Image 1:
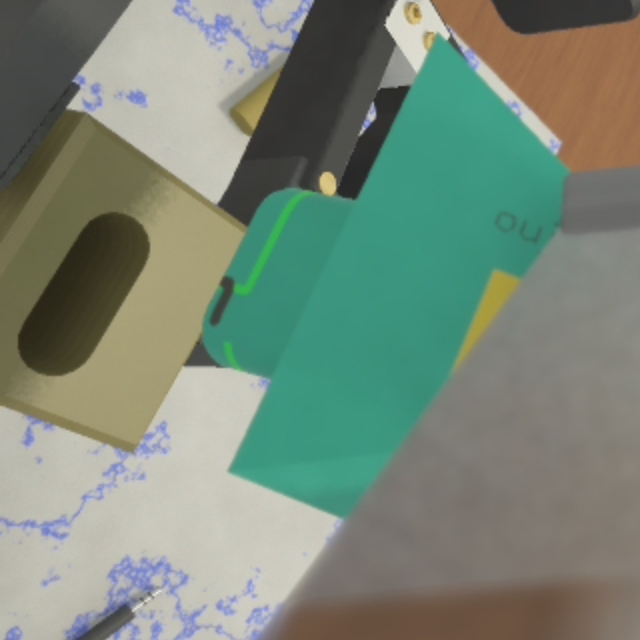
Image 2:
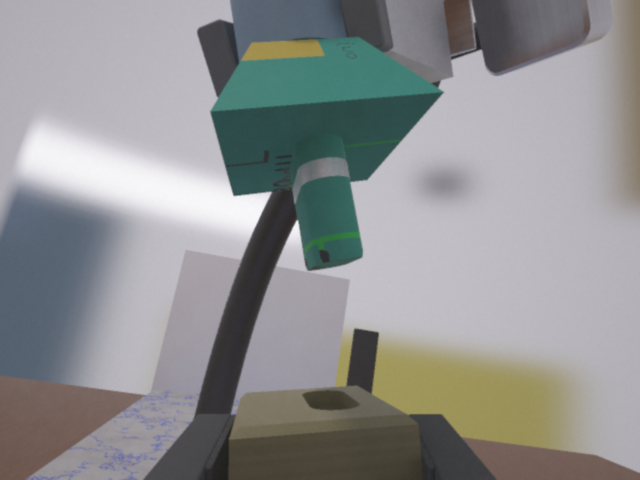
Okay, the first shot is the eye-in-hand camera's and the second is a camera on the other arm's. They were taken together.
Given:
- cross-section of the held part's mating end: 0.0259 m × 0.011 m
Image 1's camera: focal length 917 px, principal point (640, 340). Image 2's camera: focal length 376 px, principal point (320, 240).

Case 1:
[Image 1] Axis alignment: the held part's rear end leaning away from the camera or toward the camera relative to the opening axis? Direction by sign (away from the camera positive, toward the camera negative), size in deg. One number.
+9
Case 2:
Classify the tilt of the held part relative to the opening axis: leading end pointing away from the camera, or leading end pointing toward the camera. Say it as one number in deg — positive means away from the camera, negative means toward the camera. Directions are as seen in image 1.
-9
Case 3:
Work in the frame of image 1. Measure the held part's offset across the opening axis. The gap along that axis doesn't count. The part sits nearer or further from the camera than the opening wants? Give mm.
Further, 1.3 mm.
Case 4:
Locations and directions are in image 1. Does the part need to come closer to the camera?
Yes.
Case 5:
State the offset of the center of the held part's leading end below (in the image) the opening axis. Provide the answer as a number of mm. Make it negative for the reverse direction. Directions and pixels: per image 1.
-9.5
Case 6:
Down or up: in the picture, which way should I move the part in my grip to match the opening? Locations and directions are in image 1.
down
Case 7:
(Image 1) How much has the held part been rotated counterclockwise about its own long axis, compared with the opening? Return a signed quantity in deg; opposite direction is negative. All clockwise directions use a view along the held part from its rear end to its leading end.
-1
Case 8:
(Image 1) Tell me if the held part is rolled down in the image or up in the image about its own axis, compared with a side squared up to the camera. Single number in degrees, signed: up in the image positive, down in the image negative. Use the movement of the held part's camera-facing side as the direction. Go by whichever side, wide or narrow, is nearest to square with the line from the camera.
+17
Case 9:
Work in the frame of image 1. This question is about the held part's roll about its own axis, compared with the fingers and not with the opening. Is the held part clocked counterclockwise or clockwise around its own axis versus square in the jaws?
counterclockwise
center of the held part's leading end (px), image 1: (257, 274)
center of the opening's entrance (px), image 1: (87, 293)
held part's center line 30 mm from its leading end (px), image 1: (451, 321)
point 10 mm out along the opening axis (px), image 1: (128, 307)
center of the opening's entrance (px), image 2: (328, 398)
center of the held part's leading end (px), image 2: (332, 264)
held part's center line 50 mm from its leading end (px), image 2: (298, 69)
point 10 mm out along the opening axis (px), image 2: (326, 355)
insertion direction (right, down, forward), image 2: [0.04, 0.97, -0.23]
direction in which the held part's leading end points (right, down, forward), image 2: [0.17, 0.98, -0.13]
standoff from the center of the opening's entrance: 31.0 mm
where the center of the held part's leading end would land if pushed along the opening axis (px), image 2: (339, 406)
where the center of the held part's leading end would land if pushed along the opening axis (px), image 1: (118, 235)
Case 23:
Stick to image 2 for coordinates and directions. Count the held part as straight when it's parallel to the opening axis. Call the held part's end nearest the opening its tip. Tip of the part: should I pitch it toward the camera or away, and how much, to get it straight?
Toward, 6°
